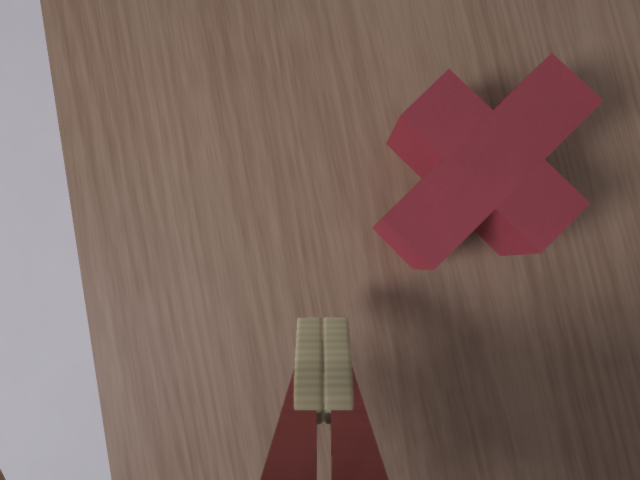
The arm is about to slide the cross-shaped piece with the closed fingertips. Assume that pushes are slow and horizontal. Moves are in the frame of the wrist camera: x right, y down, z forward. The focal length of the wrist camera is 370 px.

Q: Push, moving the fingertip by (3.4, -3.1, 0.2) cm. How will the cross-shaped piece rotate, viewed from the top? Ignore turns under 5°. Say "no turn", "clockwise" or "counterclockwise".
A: no turn

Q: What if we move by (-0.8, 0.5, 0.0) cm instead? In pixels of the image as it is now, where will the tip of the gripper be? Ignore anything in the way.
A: (294, 341)

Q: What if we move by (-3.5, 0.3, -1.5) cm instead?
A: (185, 350)

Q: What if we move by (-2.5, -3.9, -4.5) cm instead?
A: (179, 158)
